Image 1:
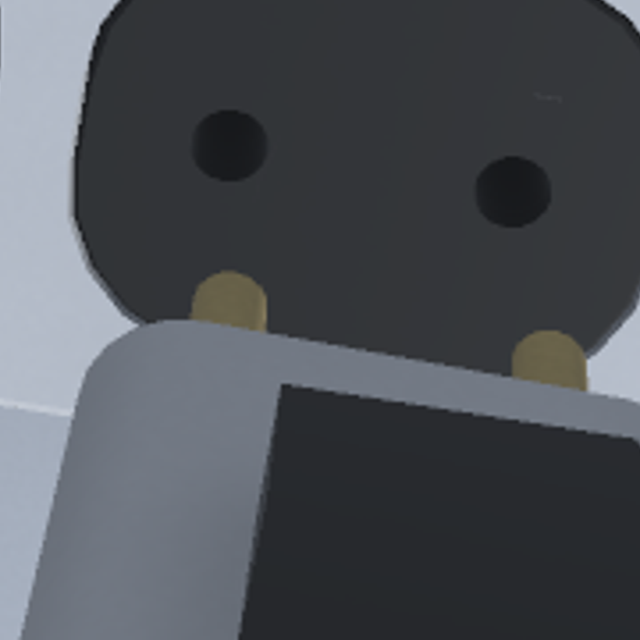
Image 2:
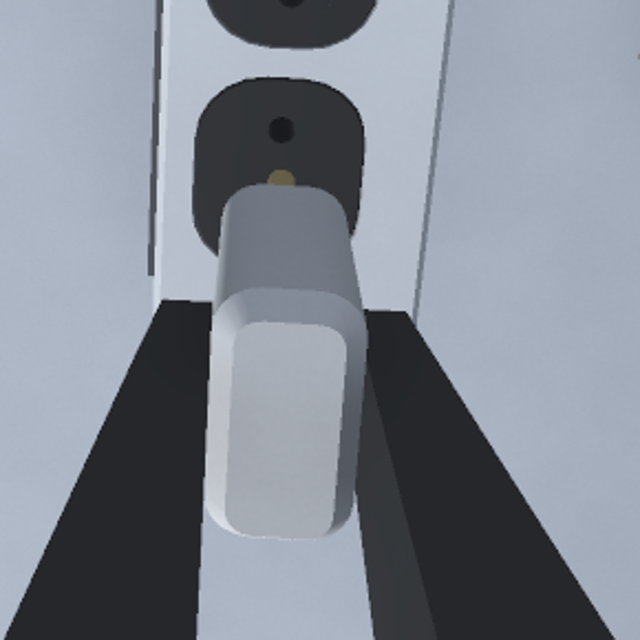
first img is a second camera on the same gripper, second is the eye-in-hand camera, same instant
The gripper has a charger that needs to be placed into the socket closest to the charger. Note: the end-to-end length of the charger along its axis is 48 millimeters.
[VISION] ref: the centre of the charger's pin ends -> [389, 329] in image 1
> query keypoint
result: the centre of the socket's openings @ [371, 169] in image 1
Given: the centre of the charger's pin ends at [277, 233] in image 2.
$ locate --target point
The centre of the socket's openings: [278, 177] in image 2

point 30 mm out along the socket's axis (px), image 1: [387, 418]
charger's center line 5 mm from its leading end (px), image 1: [387, 376]
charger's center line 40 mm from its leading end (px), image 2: [282, 387]
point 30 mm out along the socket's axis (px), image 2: [285, 267]
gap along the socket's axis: 0.019 m
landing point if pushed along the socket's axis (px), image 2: [274, 180]
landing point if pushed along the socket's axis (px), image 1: [378, 181]
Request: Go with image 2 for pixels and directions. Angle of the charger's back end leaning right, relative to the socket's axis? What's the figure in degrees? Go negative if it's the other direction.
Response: -1.1
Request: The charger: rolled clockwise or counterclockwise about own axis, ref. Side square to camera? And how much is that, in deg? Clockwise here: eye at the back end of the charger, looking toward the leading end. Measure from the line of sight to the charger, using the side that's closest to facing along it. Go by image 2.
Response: clockwise, 4.9 degrees
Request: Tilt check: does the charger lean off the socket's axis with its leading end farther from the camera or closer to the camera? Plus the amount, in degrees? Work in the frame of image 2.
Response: farther, 3.0 degrees
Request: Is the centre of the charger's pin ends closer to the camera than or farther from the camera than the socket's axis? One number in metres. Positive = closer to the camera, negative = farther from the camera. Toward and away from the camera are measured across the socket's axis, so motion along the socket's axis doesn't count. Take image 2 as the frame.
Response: -0.001
